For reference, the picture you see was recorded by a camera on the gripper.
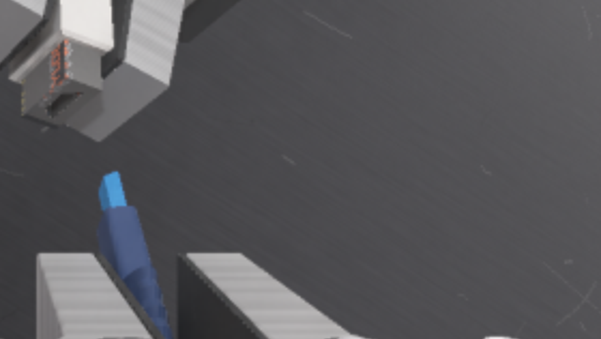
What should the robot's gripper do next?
Swing the held component's back end 9 degrees left, pivoting on its leading end. Turn it 23 degrees clockwise, as seen from its back end. Move the held component 7 mm left and 8 mm to the near side. Then push it straight in.
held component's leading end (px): (106, 183)
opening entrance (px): (60, 104)
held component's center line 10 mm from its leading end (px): (121, 245)
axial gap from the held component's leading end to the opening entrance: 9 mm
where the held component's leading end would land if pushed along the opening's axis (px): (104, 133)
